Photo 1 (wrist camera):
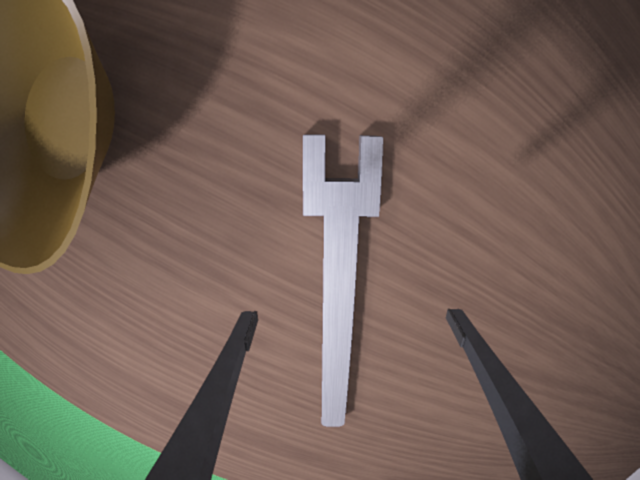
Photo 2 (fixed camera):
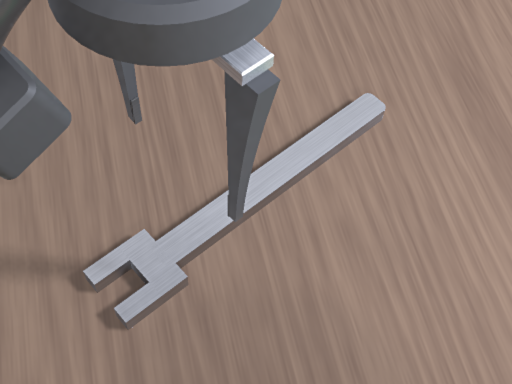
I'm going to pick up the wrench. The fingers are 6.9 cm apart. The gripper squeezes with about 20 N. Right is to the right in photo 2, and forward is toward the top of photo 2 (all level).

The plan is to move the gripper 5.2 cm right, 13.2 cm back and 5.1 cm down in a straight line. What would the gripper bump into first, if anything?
The bowl
